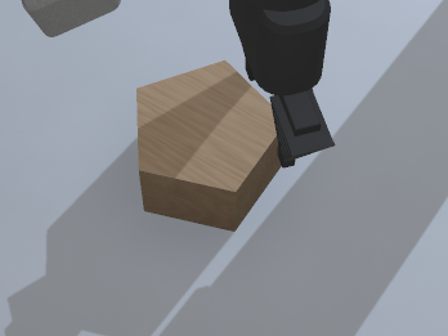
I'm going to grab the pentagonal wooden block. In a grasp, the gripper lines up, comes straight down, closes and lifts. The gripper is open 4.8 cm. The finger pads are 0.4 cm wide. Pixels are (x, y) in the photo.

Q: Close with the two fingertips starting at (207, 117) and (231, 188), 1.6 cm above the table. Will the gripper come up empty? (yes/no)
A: yes
